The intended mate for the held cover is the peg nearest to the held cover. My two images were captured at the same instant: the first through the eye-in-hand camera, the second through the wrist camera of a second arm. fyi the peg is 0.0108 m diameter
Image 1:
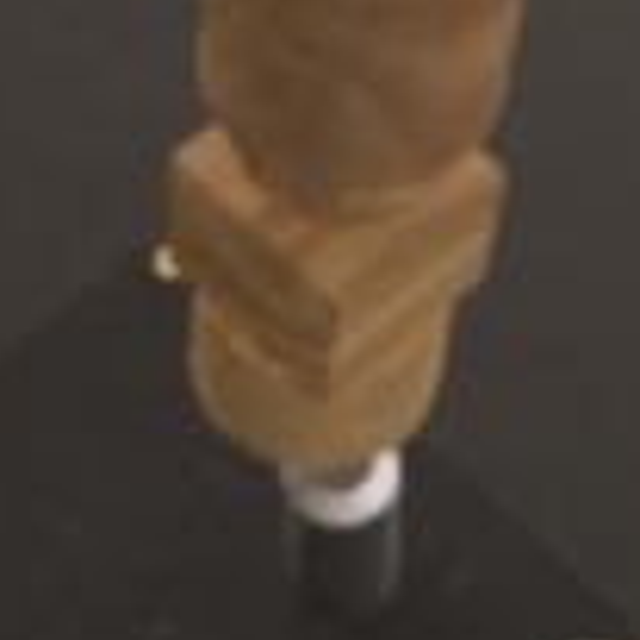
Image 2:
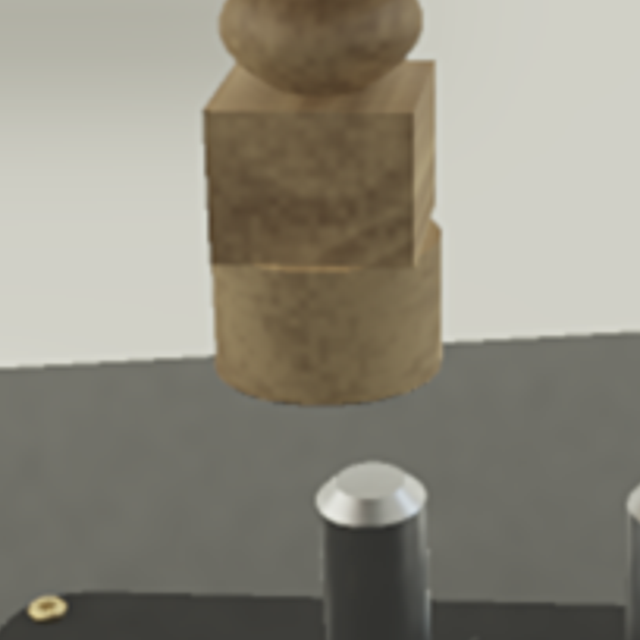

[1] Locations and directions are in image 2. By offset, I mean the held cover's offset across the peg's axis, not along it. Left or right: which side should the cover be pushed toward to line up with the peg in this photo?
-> right
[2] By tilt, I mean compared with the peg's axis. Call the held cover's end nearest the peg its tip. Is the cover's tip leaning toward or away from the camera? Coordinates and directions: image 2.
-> It's leaning toward the camera.
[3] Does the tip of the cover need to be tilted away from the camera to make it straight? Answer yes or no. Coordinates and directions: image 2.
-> yes
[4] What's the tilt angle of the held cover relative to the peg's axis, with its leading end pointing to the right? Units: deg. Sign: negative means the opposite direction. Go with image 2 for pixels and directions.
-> -2
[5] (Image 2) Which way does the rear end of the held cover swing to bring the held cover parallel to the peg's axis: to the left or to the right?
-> Left
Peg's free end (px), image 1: [339, 458]
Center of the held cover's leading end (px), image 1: [314, 358]
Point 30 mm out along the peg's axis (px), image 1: [331, 282]
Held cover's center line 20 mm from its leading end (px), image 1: [332, 218]
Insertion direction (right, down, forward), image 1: [0.02, 0.70, 0.72]
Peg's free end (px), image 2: [370, 480]
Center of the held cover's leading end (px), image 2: [328, 365]
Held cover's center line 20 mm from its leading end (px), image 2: [323, 160]
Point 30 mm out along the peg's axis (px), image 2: [354, 198]
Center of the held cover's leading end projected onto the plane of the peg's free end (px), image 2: [335, 476]
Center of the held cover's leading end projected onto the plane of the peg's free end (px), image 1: [318, 426]
